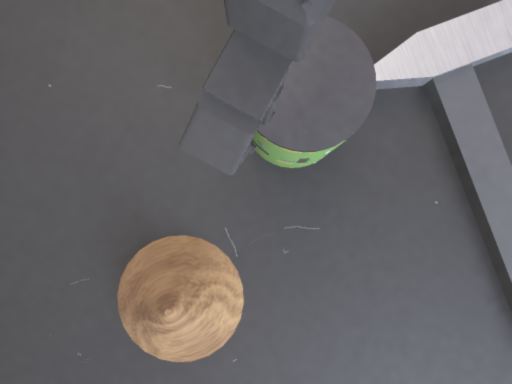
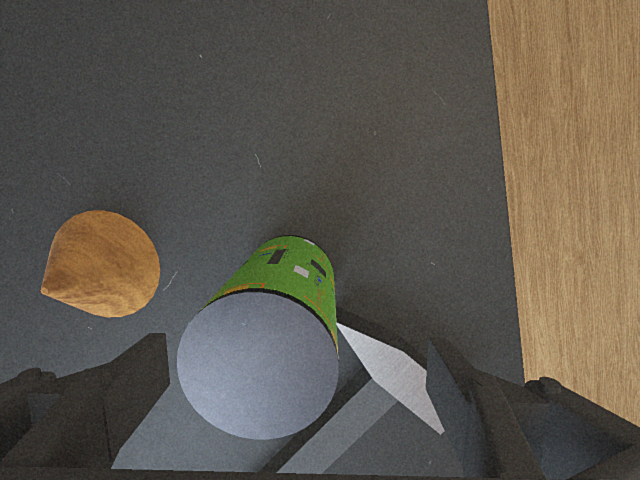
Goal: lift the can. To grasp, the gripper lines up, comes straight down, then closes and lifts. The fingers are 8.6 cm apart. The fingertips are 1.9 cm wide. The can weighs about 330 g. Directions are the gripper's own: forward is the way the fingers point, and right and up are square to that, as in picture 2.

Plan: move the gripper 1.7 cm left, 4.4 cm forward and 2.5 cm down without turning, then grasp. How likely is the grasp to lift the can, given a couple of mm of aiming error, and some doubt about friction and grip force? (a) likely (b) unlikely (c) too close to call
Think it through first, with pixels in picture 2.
Open fingertips: (179, 356) and (359, 359)
Their height above the table: 10.0 cm
Way in: clear.
The fingers overlap it by 2.2 cm from their tips.
Width at the pads: 6.5 cm
Once gripped, the pads press on it head-on.
Weight: about 330 g
Center of mass: (278, 309), 0.8 cm horizontally from the middle of where it's gripped
The pads can hold that.
Answer: a
